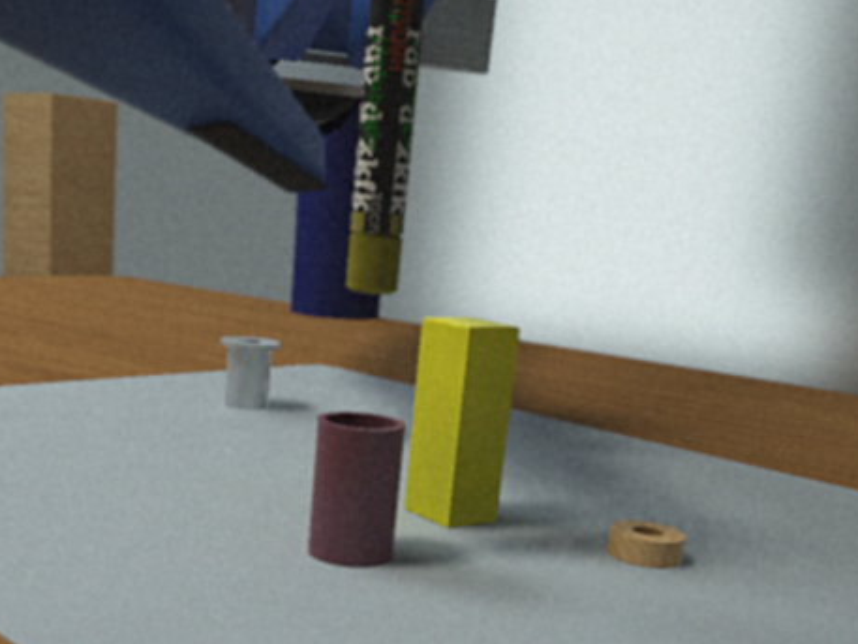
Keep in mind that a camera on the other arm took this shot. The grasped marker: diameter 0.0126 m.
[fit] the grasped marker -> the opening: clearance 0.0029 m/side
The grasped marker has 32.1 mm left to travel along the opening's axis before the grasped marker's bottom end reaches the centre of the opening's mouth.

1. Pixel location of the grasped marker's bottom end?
(371, 291)
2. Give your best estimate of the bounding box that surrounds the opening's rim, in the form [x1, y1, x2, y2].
[325, 413, 398, 428]
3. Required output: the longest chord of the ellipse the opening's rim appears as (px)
73
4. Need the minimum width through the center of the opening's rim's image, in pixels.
15
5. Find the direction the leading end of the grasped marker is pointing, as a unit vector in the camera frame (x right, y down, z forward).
[-0.08, 0.97, 0.25]
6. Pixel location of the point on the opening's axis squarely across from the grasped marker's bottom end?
(372, 292)
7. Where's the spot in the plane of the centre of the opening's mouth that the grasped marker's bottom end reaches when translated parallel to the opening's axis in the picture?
(360, 419)
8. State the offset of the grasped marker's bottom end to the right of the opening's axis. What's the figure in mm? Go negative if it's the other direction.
-0.2
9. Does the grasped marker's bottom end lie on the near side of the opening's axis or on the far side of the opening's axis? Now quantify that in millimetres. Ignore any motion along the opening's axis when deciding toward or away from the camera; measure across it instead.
Hard to tell from this view: probably between 8.0 mm to the near side and 3.0 mm to the far side. A closer look or another angle would help.
